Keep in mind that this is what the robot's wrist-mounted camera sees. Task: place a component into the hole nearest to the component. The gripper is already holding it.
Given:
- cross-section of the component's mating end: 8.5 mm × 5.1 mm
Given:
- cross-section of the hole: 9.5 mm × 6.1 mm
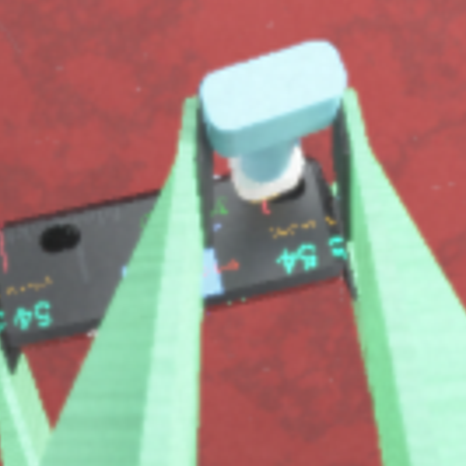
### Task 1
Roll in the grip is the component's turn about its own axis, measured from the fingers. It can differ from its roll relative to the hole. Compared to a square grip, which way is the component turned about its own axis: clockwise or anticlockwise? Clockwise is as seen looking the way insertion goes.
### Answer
anticlockwise
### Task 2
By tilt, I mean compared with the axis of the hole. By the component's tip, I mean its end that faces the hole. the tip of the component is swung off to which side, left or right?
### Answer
left
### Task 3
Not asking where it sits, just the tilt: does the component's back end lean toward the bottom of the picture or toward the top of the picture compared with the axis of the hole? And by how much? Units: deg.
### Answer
up, 0.6 degrees
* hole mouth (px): [284, 188]
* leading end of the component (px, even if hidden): [262, 188]
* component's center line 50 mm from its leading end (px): [269, 127]
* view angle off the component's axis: 12.5 degrees
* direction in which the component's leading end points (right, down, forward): [-0.05, 0.36, 0.93]
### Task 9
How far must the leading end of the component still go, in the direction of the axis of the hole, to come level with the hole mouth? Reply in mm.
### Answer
Unclear when looking along the axis: roughly 0 to 18 mm. A side view would help.
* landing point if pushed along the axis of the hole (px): [263, 192]
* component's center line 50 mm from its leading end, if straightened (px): [256, 130]
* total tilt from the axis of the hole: 2.6 degrees
